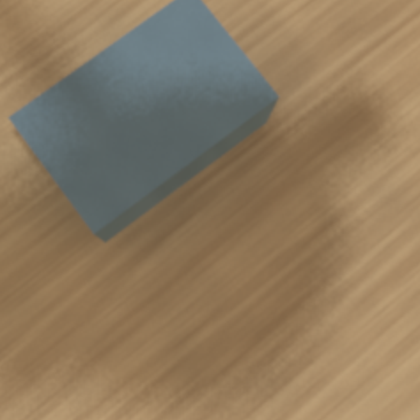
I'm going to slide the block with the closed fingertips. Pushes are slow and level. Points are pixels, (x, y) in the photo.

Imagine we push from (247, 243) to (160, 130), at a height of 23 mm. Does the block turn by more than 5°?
No.
